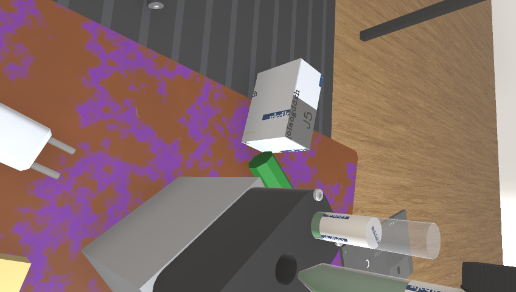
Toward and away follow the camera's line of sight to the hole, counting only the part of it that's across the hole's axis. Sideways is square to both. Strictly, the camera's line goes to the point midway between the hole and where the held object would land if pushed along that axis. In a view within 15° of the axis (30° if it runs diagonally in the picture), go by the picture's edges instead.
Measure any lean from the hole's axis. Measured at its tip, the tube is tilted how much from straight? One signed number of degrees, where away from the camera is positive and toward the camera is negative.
+3°
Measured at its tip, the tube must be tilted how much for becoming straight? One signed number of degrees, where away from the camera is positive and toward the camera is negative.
-3°
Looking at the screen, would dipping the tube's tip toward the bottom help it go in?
No
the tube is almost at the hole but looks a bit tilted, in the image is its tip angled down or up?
its tip is angled down.
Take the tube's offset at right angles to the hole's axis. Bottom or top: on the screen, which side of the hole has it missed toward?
bottom
